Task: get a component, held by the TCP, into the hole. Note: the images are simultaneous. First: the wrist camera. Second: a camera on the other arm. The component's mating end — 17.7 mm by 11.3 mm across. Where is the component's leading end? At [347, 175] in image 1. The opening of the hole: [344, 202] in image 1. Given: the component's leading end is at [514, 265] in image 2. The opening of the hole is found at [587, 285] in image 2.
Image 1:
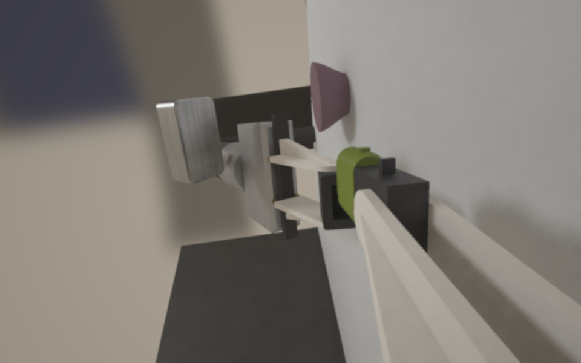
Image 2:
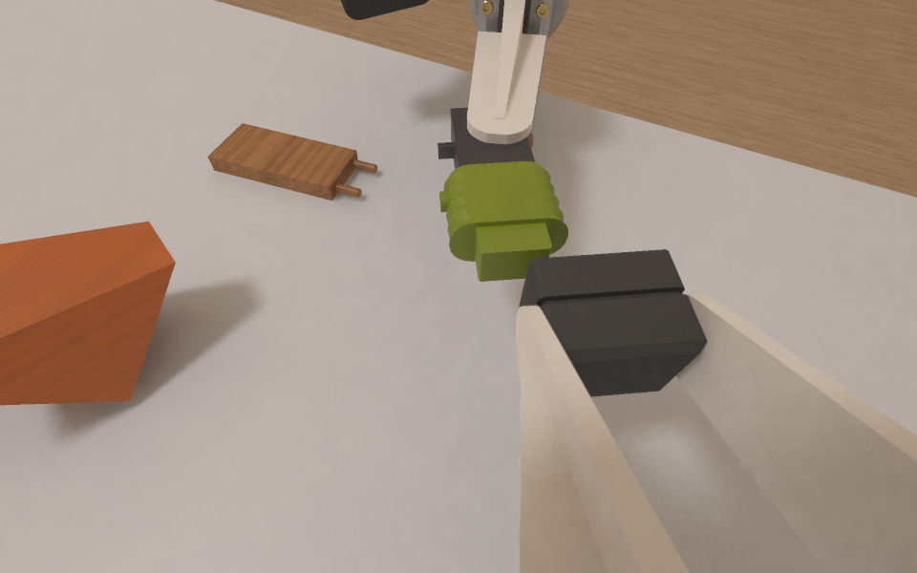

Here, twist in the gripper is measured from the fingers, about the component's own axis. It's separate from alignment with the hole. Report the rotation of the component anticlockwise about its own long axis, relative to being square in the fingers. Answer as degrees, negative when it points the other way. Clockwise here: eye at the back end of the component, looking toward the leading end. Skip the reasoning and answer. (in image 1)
-1

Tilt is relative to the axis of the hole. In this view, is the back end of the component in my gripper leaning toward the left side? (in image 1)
No

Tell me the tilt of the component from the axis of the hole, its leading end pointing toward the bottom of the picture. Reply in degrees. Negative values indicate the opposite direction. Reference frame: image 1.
0

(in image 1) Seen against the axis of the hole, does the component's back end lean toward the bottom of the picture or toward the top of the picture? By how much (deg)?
0 deg

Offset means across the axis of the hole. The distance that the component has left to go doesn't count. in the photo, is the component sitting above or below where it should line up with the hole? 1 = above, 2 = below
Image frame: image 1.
1

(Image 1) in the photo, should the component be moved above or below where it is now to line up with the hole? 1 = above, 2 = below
2

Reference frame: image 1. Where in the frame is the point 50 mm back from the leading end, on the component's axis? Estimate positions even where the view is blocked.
[386, 205]

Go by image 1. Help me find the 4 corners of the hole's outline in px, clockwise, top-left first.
[331, 185], [356, 183], [357, 218], [333, 220]

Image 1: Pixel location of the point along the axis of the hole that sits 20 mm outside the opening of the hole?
[351, 214]

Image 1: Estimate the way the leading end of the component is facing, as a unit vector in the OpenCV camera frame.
[-0.07, -0.23, 0.97]

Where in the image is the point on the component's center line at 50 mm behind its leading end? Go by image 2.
[488, 149]

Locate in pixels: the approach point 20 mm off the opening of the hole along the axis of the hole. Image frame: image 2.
[569, 222]

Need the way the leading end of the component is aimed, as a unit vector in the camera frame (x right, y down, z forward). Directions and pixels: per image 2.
[0.08, 0.78, -0.62]

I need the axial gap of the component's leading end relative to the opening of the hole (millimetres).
7.8 mm

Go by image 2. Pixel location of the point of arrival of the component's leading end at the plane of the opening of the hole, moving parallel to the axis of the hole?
[519, 291]

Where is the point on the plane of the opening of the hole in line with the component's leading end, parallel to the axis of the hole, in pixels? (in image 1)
[344, 172]
